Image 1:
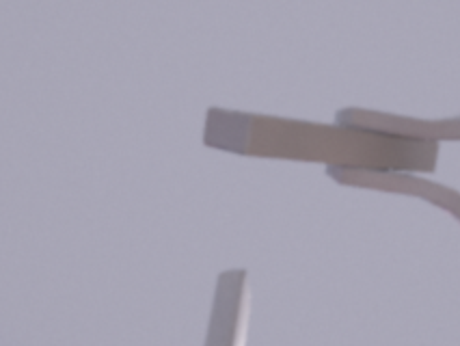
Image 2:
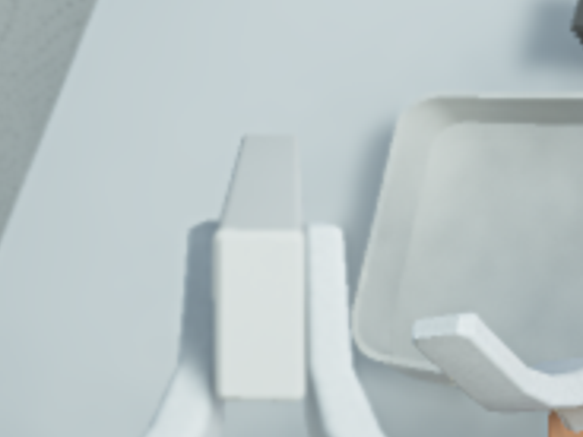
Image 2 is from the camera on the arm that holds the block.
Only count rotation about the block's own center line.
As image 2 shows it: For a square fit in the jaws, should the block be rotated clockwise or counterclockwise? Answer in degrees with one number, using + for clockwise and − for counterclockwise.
0
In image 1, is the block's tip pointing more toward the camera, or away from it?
Toward
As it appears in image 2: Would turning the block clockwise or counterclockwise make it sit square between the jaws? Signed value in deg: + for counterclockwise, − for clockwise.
0
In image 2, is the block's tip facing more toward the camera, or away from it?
Away
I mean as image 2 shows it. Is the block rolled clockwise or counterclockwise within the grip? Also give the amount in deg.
0°
